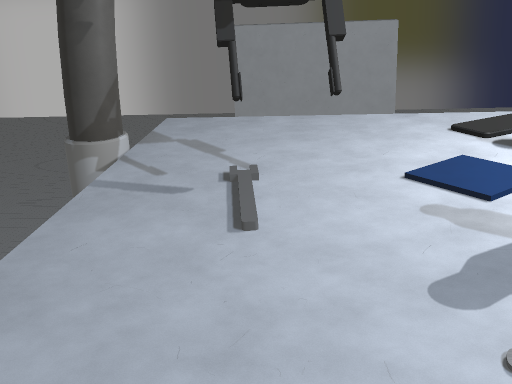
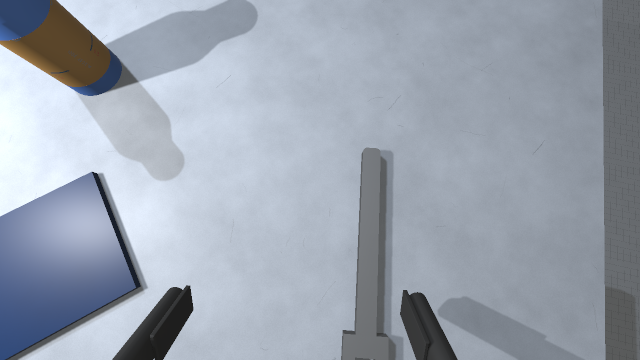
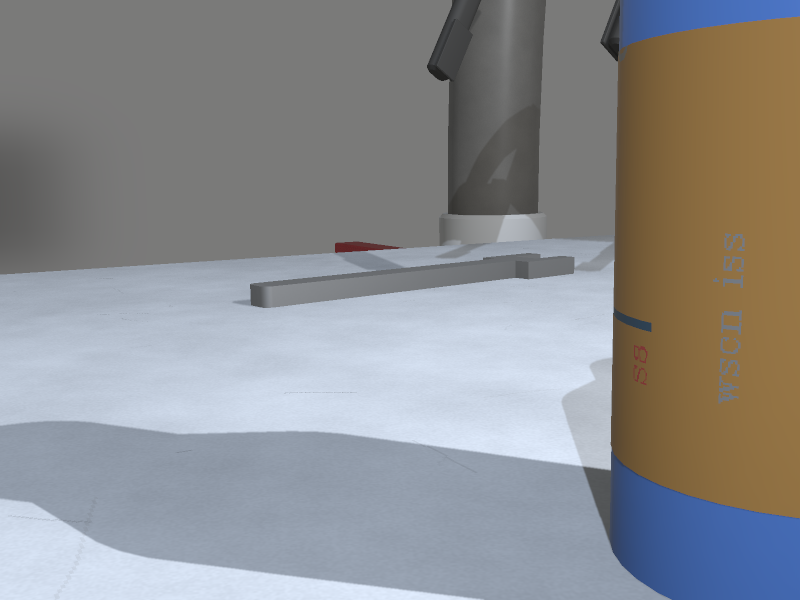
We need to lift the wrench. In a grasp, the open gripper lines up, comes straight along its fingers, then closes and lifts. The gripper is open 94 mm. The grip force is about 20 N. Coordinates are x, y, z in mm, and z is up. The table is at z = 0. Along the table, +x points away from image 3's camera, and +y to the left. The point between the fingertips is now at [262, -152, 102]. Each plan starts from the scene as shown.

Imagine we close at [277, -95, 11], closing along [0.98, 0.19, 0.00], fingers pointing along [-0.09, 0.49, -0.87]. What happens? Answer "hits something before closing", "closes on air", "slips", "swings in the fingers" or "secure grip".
slips

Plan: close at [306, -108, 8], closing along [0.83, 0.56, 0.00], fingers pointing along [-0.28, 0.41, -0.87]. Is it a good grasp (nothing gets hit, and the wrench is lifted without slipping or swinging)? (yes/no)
yes

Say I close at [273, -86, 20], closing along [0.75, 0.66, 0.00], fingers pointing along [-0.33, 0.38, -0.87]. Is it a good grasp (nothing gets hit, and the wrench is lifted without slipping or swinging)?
No

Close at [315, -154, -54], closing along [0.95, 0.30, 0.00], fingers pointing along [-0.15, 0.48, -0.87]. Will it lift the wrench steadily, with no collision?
No

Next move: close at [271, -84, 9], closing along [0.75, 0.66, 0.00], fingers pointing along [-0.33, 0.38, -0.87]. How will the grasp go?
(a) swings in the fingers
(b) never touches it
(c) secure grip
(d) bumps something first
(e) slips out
c

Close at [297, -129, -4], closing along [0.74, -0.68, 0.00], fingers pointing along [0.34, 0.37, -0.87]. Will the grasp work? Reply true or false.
false

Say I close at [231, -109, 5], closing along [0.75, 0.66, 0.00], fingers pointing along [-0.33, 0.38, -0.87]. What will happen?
A finger hits the wrench on the way in.

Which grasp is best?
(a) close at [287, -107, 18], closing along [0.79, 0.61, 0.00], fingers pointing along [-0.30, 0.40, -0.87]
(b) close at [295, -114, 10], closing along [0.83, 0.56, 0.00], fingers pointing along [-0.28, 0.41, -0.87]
(b)

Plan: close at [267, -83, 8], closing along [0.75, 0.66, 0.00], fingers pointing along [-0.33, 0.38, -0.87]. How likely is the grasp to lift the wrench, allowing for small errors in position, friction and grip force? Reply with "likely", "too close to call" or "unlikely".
likely
